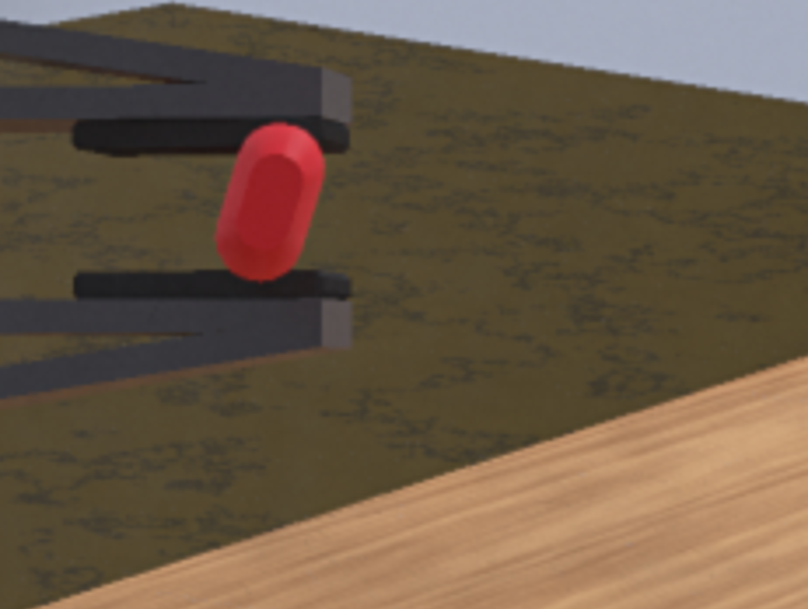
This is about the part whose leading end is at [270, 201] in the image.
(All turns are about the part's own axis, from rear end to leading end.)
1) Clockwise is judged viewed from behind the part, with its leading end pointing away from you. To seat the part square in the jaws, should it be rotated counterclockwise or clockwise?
clockwise

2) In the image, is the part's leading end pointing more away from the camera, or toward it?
toward

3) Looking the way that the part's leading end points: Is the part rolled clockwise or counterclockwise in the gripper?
counterclockwise

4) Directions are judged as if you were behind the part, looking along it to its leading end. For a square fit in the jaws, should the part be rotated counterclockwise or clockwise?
clockwise
